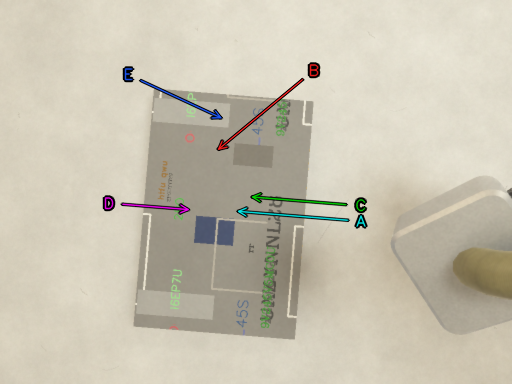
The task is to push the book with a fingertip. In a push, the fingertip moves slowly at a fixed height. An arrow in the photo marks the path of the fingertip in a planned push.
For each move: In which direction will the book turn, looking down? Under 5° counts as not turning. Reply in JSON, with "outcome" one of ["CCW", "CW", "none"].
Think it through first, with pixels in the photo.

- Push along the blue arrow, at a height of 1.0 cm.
Center of mass: (225, 212)
Path: (140, 80) to (220, 117)
Looking along the push, its line passes 7.2 cm left of the center of mass.
Pushing on the left turns it clockwise.
Answer: {"outcome": "CW"}
